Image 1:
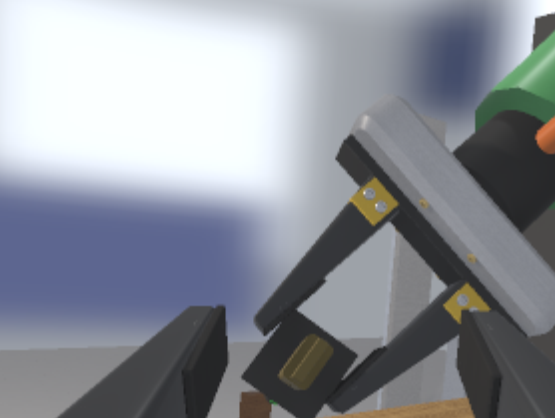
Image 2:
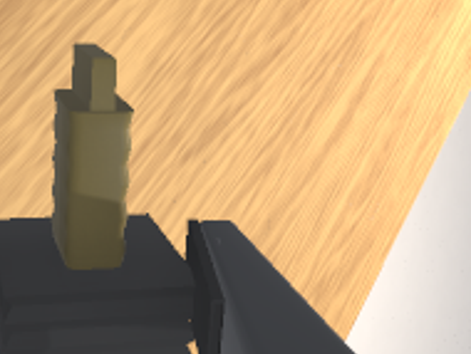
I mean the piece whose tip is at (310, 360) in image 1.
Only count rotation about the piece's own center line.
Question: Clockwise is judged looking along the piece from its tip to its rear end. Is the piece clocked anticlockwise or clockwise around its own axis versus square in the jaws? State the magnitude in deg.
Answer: anticlockwise, 12°
